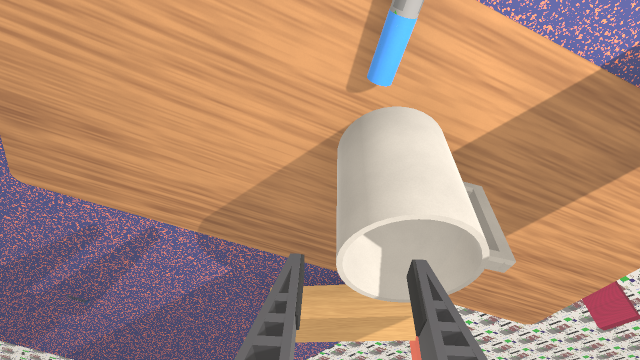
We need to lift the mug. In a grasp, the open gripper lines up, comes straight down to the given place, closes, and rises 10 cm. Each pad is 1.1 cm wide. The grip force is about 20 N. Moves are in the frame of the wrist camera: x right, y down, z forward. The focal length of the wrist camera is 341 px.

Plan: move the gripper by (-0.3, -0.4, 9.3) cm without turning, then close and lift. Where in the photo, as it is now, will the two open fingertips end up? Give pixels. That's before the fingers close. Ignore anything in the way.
(306, 219) and (365, 222)

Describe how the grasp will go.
It's held firmly, and lifts cleanly.
